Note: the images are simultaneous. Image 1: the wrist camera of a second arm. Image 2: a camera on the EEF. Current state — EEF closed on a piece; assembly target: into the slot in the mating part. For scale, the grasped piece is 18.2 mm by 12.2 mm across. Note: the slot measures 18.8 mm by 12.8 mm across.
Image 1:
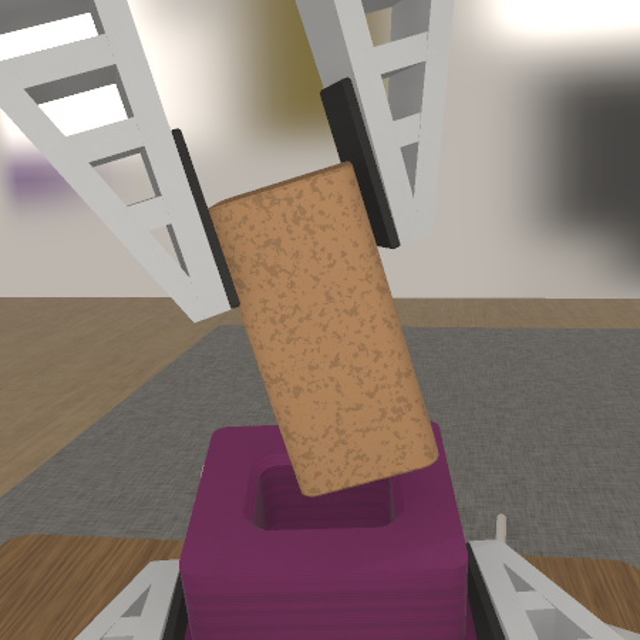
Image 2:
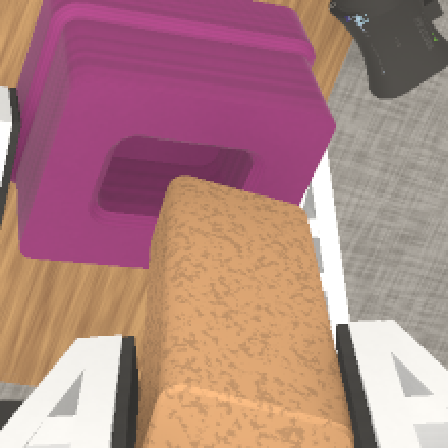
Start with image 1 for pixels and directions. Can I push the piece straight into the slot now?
No. Swing the piece's tail end 14° right and 13° to the near side, pivoting on its tip. Move the piece 6.3 mm left and 1.4 mm to the far side. Then push it straight in.
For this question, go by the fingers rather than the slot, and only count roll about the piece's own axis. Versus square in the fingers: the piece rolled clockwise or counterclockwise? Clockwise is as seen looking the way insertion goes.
clockwise
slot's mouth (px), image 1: (323, 487)
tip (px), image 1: (369, 460)
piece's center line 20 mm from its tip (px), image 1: (324, 321)
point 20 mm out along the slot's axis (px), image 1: (315, 362)
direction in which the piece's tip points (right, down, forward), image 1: [0.30, 0.94, 0.16]
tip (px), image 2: (228, 231)
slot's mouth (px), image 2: (177, 187)
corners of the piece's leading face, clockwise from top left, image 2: (172, 170), (312, 207), (283, 290), (146, 255)
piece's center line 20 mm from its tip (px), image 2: (235, 332)
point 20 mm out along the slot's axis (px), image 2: (207, 317)
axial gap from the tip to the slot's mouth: 5.3 mm
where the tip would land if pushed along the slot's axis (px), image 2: (220, 200)
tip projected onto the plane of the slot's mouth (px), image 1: (370, 492)
